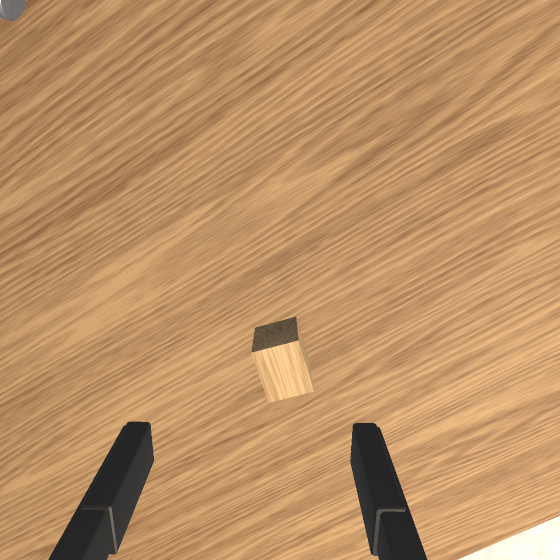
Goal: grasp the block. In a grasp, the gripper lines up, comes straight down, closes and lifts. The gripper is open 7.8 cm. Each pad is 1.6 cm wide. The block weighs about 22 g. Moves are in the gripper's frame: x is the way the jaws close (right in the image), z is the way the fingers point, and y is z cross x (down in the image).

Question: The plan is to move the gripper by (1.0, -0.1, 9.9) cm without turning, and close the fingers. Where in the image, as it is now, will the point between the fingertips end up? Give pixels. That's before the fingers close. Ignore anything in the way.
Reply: (278, 335)

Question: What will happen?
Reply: It's held firmly, and lifts cleanly.
